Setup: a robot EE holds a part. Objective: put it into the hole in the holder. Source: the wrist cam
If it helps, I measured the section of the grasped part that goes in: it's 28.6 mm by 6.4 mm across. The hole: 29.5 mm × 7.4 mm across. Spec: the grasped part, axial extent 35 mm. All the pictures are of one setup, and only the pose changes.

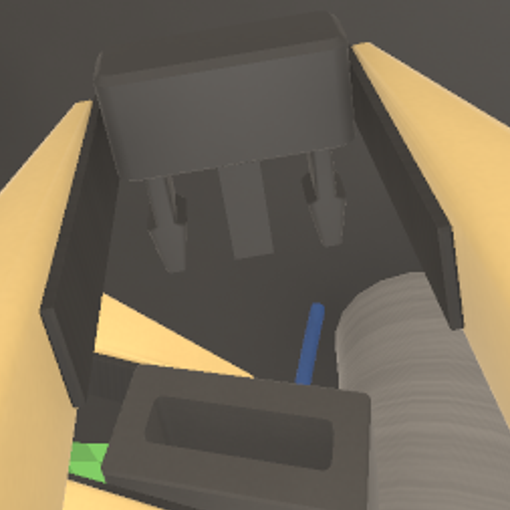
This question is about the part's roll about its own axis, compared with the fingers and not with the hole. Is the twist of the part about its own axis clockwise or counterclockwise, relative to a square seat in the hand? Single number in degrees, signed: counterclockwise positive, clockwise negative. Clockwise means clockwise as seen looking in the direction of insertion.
0
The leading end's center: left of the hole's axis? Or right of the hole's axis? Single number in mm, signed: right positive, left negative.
7.7
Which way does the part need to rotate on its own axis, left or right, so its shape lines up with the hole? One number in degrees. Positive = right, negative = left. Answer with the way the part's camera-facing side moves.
-18
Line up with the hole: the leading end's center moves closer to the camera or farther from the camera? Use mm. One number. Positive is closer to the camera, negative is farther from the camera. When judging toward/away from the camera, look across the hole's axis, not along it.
7.9

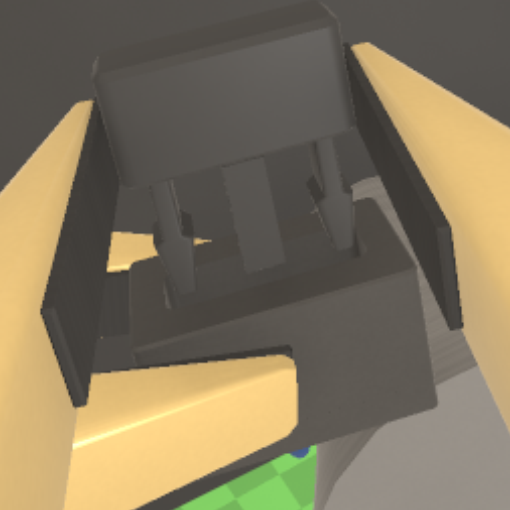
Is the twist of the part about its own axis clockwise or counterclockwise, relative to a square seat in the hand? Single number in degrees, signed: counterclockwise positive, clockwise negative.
6
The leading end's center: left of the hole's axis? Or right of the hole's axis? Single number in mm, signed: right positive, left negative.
0.1
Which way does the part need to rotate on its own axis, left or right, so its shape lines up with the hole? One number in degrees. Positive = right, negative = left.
0
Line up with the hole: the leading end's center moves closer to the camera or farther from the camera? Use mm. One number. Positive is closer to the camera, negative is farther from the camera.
0.0

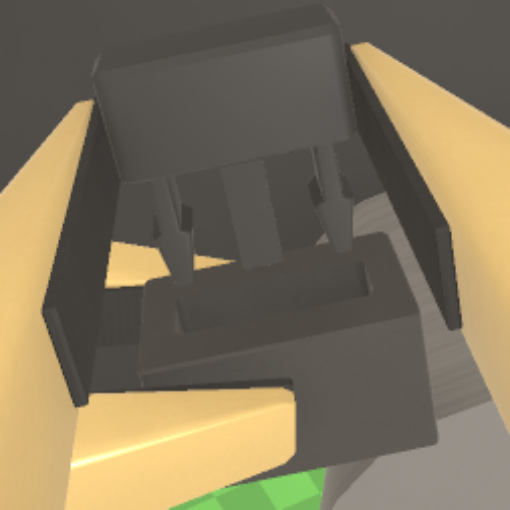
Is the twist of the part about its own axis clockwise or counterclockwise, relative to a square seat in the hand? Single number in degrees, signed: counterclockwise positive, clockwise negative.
0
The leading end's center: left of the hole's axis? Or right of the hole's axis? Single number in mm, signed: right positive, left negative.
0.0
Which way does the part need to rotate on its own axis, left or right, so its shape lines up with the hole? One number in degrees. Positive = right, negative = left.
0
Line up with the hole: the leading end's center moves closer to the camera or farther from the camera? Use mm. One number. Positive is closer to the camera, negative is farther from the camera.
0.0

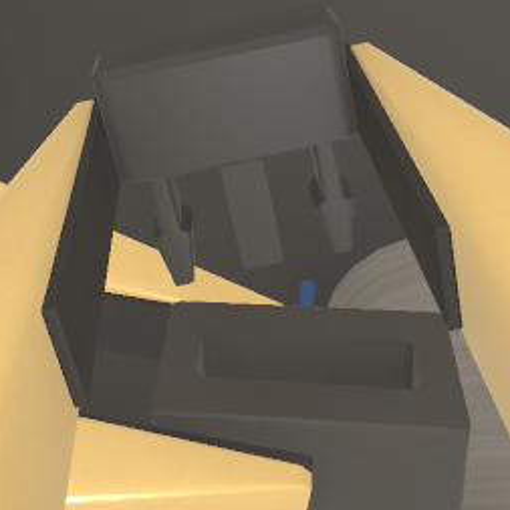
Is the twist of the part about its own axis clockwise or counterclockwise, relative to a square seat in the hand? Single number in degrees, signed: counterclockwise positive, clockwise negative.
0
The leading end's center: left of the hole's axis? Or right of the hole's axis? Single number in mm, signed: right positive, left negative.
-5.7
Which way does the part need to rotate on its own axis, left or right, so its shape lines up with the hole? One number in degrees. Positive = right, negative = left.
-10
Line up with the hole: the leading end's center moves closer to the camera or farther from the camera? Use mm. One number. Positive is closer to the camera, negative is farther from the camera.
9.8
